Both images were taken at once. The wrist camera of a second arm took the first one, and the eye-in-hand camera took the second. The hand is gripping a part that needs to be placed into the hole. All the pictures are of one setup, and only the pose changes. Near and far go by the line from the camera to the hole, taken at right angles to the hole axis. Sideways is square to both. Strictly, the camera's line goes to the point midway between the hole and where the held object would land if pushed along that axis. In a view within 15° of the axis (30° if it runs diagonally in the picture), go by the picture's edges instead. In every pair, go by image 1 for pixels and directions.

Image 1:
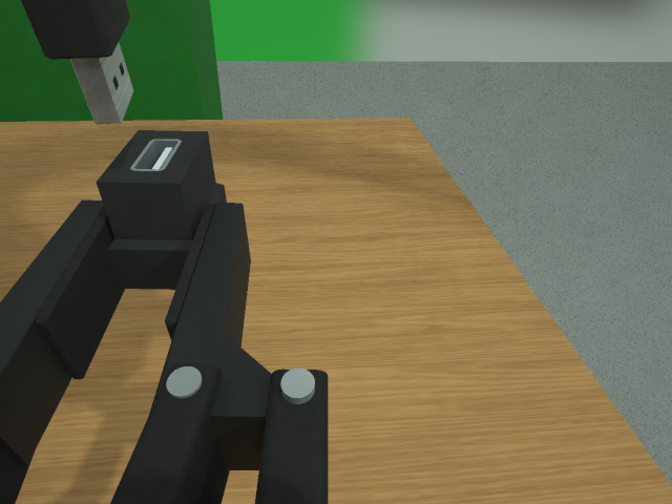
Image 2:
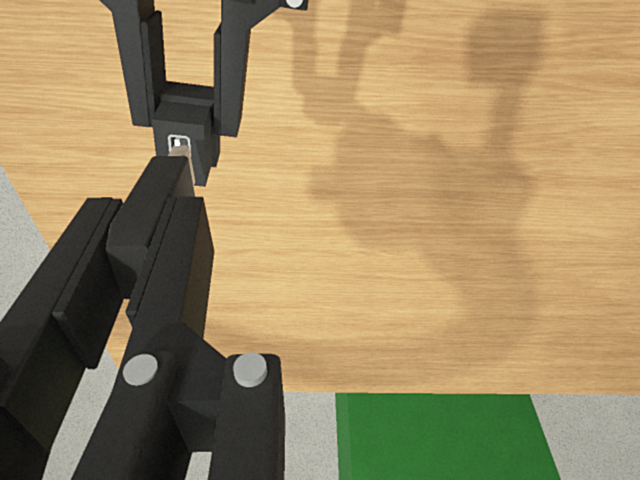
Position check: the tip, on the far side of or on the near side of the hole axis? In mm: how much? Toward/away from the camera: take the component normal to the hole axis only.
Near side, 2.3 mm
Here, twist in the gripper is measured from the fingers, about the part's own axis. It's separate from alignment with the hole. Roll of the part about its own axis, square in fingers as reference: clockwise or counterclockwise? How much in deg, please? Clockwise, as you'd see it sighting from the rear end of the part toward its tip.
0 degrees
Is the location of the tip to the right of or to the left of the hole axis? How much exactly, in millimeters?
Left, 5.1 mm
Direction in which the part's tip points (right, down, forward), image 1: [-0.02, 0.71, 0.71]

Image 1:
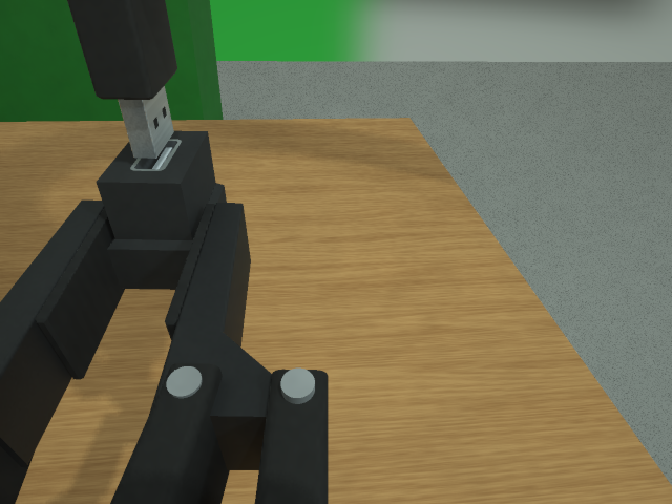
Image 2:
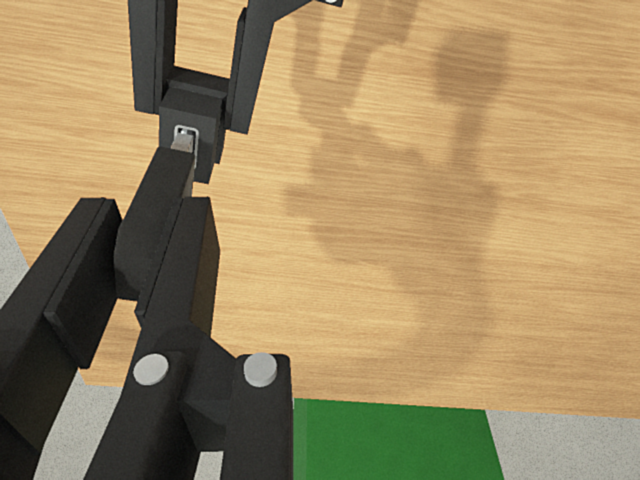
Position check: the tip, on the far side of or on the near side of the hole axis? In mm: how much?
0.0 mm
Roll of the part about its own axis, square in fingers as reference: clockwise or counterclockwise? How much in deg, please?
Clockwise, 14 degrees
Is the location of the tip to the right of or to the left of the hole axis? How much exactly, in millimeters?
0.0 mm
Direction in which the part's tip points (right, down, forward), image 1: [-0.02, 0.79, 0.62]

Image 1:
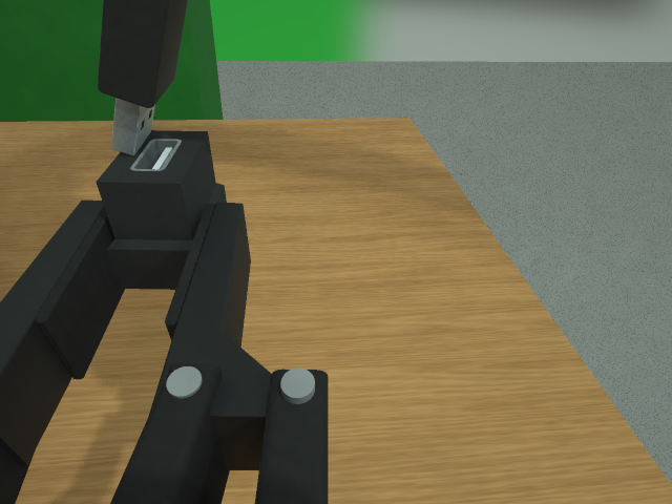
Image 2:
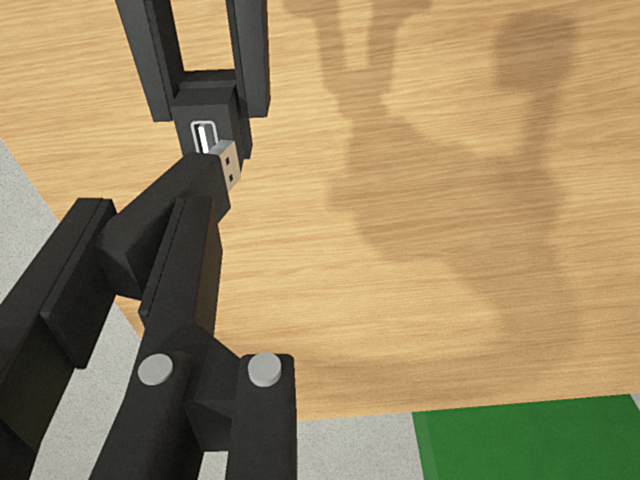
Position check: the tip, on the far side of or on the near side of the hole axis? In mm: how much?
Far side, 6.6 mm
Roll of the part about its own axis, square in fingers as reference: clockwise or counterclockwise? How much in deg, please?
Counterclockwise, 4 degrees
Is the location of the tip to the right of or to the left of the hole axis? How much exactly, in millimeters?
Left, 4.1 mm
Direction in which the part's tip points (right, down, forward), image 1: [-0.36, 0.74, 0.57]

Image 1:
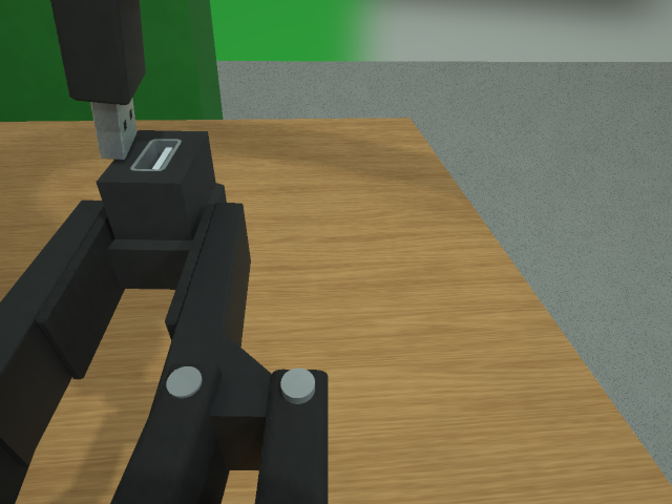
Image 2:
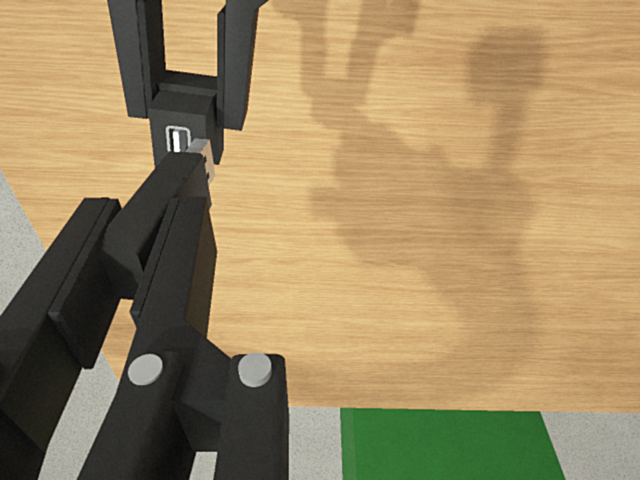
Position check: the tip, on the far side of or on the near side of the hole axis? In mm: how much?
Far side, 4.1 mm
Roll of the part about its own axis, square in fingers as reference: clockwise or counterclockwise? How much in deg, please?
0 degrees
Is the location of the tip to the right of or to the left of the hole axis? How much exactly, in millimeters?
Left, 6.5 mm
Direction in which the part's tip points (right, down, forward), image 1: [-0.16, 0.77, 0.61]

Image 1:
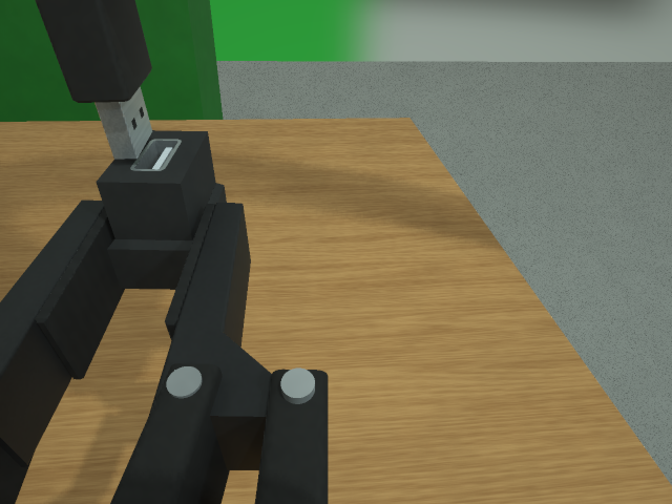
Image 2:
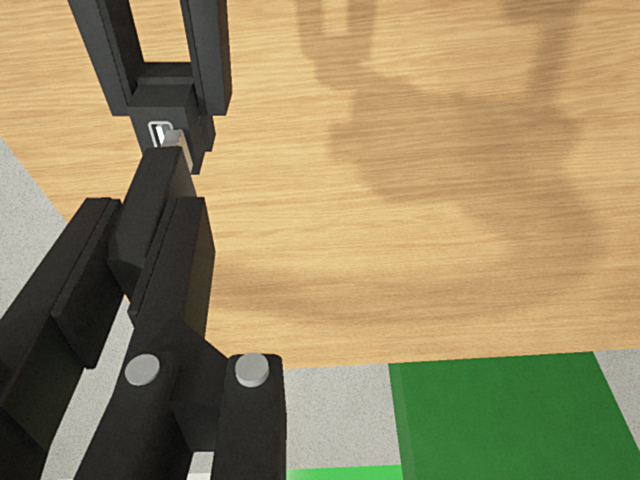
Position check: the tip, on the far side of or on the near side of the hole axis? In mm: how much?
Far side, 2.4 mm
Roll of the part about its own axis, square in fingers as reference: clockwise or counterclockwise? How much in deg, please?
Counterclockwise, 3 degrees
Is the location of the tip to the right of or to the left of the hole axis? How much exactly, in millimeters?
Left, 3.8 mm
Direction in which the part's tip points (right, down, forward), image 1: [0.01, 0.77, 0.64]

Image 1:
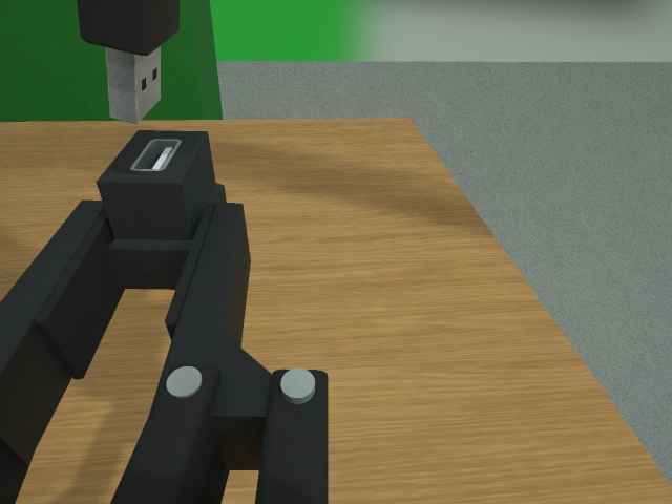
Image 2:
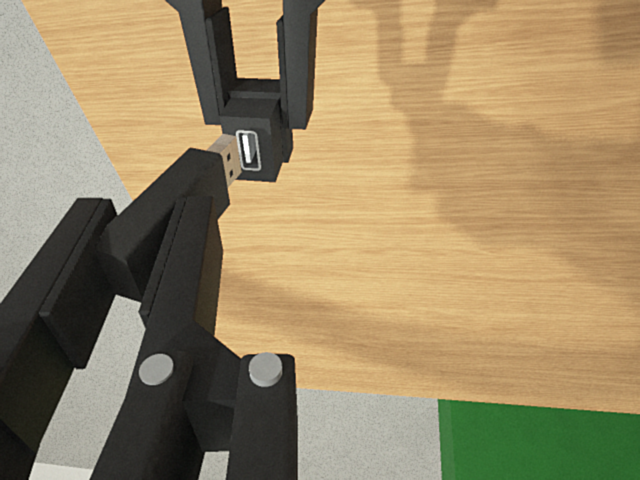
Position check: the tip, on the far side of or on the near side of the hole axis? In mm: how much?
Near side, 6.3 mm
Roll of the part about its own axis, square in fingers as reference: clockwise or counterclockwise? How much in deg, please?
0 degrees
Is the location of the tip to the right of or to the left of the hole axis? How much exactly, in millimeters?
Left, 1.6 mm
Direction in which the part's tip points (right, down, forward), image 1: [-0.22, 0.77, 0.60]
